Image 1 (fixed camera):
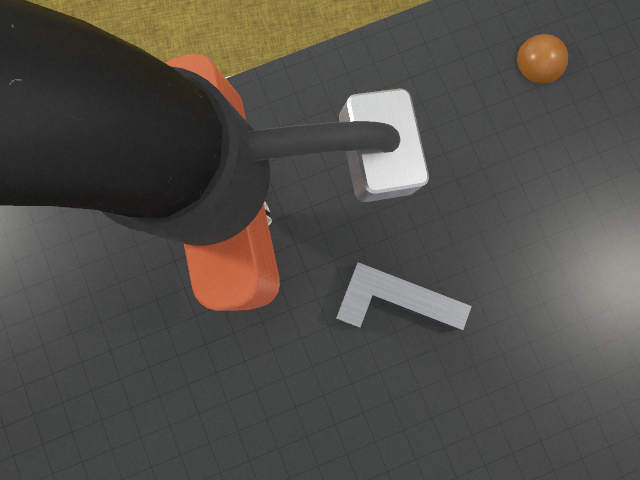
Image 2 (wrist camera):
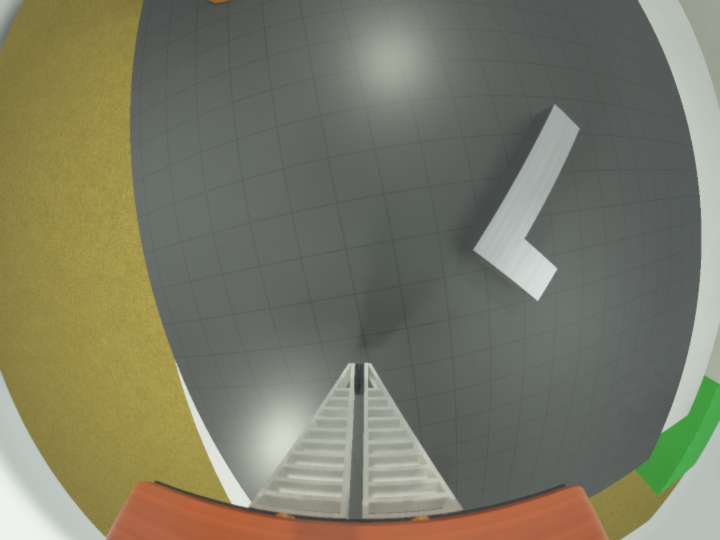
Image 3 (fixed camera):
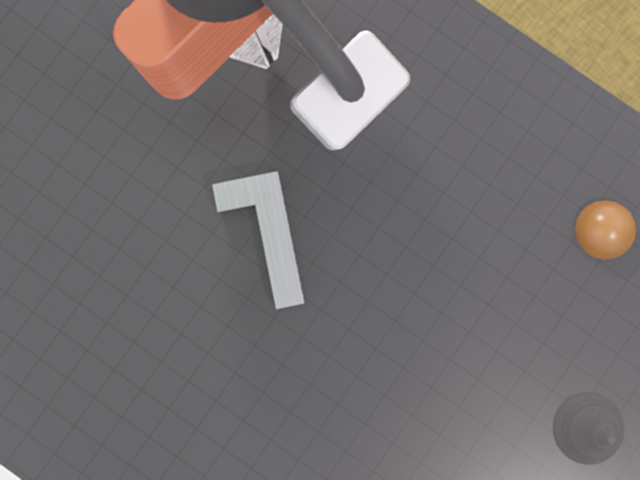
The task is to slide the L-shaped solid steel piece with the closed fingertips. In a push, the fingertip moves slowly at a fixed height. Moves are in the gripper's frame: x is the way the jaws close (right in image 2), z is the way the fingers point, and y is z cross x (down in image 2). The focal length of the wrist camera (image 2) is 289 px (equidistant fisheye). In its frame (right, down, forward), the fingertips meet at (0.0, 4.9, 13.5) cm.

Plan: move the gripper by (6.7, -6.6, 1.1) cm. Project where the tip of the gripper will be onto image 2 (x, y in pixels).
(502, 230)

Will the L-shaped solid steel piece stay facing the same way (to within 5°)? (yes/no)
yes
